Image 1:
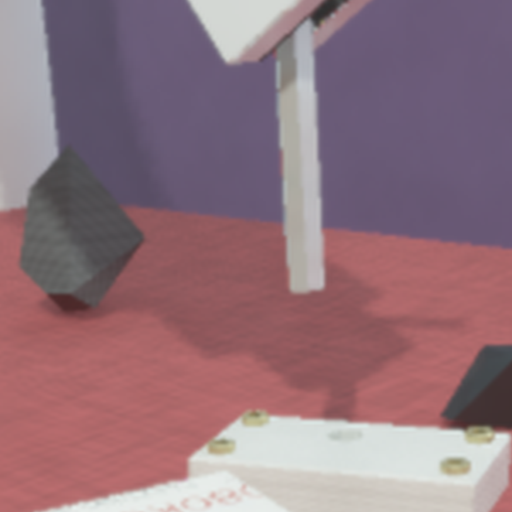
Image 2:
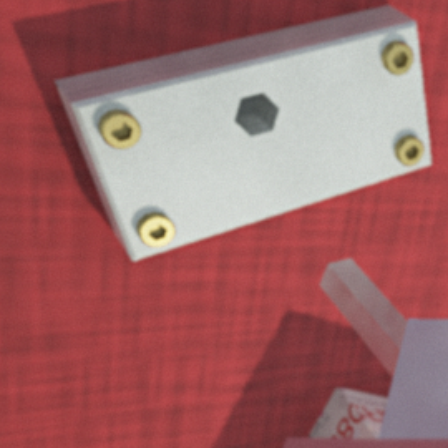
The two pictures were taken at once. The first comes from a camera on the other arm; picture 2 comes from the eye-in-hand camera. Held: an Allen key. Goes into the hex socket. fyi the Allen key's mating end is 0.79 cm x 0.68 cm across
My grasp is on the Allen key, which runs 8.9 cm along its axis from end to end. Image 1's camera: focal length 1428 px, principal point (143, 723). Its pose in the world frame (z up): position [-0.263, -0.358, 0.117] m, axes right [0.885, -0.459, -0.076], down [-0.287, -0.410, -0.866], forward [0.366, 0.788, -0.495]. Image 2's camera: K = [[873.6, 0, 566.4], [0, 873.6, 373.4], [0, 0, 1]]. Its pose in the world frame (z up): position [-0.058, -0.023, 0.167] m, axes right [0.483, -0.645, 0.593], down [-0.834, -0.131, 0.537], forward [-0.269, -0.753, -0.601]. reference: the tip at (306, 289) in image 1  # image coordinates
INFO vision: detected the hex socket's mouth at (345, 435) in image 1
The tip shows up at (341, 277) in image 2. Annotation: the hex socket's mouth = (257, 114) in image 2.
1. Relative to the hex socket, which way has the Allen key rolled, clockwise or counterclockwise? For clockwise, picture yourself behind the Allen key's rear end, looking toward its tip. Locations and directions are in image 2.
clockwise
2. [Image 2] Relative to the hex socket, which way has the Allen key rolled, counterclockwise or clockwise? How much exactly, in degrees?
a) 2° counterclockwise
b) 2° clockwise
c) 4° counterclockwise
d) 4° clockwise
d
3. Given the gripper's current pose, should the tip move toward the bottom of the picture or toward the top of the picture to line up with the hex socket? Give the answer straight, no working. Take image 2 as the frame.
up
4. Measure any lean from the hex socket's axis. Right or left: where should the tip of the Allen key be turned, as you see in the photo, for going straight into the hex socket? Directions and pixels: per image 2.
left
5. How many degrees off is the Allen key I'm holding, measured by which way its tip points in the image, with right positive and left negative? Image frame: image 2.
4°
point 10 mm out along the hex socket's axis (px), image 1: (345, 391)
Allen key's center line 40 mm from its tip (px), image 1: (295, 74)
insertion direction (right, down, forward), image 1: [0.08, 0.87, 0.49]
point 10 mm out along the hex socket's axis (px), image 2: (278, 135)
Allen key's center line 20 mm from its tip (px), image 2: (388, 333)
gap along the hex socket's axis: 35.6 mm
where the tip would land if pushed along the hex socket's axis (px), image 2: (260, 191)
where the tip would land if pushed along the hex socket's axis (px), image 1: (309, 456)
